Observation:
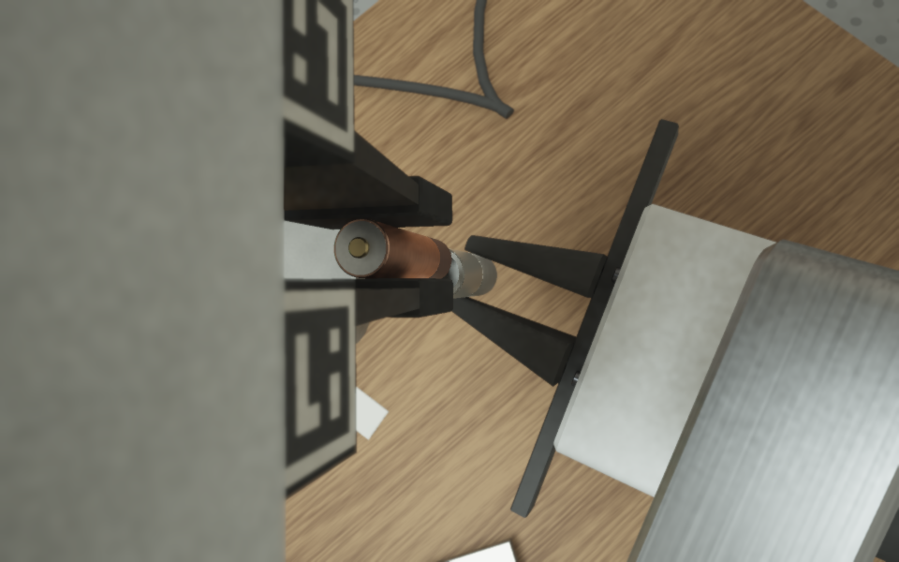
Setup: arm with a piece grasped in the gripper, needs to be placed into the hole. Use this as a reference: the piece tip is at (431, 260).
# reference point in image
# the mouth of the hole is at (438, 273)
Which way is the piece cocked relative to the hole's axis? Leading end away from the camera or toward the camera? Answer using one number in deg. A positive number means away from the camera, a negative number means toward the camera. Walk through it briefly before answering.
If it were straight, the piece would be seen about 17° from end-on
It's seen about 17° from end-on
Its rear end leans 17 - 17 = 0°
=> 0
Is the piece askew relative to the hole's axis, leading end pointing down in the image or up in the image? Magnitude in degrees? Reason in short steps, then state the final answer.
Leading end at (431, 260)
30 mm back along its center line: (388, 252)
If it were straight, that would be at (387, 254)
The difference has a component of 2.0 px up in the image
At about 5.09 px/mm, that's 2.0 / 5.09 = 0.4 mm
Its rear end leans asin(0.4 / 30) = 1° that way, so its leading end points down in the image
=> Down, 1°
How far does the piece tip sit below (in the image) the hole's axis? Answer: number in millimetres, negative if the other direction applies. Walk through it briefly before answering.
Leading end at (431, 260), hole at (438, 273)
Gap along the axis ≈ 25.7 mm
Pushed straight in, it lands at (457, 263)
Its miss has a component of 11.5 px up in the image
Scale that way ≈ 3.49 px/mm
Offset = 11.5 / 3.49 = 3.3 mm
=> -3.3
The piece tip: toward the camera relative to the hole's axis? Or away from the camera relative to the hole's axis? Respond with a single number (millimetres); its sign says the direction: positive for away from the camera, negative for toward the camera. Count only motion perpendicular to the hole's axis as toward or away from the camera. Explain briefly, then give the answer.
Leading end at (431, 260), hole at (438, 273)
Gap along the axis ≈ 25.7 mm
Pushed straight in, it lands at (457, 263)
Its miss has a component of 17.4 px toward the camera
Scale that way ≈ 3.37 px/mm
Offset = 17.4 / 3.37 = 5.2 mm
=> -5.2
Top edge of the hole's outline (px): (440, 252)
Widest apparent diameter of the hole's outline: 42 px
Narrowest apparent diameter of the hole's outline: 40 px
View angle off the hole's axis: 16°
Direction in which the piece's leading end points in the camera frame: [0.25, 0.01, 0.97]
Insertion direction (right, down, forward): [0.26, 0.00, 0.97]
